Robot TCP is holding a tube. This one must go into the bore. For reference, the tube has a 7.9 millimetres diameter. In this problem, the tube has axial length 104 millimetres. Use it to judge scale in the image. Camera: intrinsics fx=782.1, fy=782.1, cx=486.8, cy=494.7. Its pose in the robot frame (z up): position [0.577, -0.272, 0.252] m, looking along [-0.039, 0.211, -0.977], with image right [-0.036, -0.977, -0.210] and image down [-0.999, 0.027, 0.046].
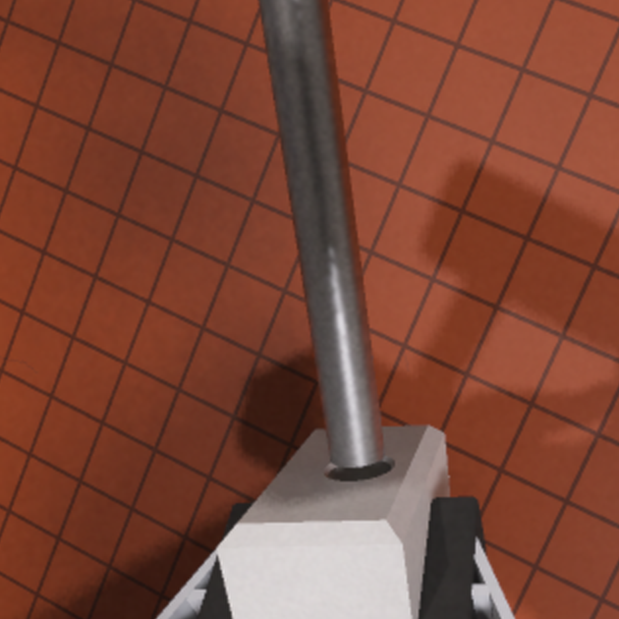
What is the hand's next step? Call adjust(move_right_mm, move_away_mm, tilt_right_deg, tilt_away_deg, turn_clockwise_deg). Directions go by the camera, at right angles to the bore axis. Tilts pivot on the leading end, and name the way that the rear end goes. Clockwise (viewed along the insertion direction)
adjust(0.0, 0.0, 0, 0, 0)

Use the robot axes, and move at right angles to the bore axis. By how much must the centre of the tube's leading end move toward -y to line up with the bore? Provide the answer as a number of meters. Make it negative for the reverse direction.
0.0000

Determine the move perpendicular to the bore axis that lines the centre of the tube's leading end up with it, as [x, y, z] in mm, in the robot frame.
[0.0, 0.0, 0.0]

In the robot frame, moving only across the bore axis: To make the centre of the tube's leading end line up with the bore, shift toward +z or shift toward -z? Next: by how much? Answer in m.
0.0000 m

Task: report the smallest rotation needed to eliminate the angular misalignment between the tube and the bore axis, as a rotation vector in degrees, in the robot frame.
[0, 0, 0]
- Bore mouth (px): (359, 467)
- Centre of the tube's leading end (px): (357, 457)
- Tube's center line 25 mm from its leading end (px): (332, 280)
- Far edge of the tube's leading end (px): (356, 447)
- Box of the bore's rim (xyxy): [328, 455, 390, 479]
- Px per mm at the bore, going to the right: 7.0
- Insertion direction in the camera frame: [0.07, 0.91, 0.41]
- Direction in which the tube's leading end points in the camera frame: [0.06, 0.91, 0.41]
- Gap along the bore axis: 0.0016 m
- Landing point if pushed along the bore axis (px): (359, 467)
